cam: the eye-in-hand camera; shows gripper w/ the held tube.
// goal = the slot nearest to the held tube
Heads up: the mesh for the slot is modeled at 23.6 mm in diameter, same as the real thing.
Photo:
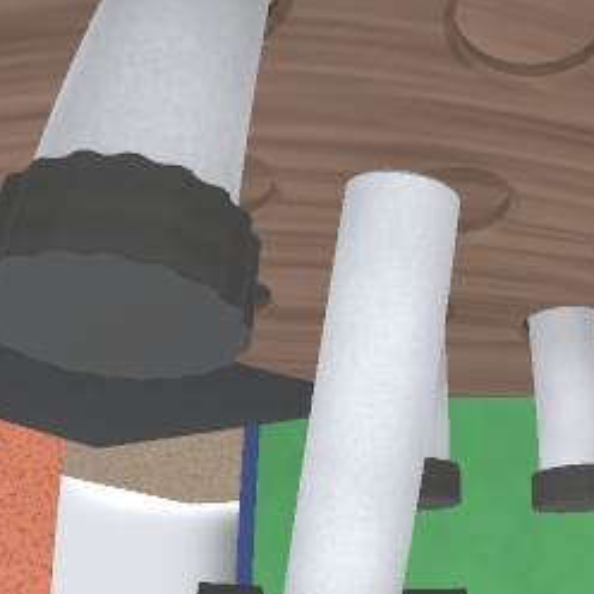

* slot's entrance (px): (453, 209)
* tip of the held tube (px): (403, 190)
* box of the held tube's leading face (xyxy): [352, 169, 454, 208]
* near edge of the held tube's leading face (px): (397, 169)
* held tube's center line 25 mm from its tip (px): (384, 323)
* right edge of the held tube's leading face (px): (454, 196)
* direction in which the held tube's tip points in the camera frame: [0.15, -0.99, -0.02]
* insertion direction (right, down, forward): [0.02, -0.96, 0.28]
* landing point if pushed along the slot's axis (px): (403, 177)
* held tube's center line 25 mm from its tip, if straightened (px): (407, 311)
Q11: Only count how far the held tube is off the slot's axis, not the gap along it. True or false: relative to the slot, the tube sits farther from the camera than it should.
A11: False
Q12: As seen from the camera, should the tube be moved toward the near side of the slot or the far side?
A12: far
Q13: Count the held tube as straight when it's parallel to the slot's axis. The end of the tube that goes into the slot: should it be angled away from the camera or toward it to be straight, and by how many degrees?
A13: Away from the camera, 16°
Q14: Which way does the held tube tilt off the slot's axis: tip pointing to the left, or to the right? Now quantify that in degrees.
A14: 10° right
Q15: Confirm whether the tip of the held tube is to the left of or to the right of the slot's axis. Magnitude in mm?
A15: 9 mm left
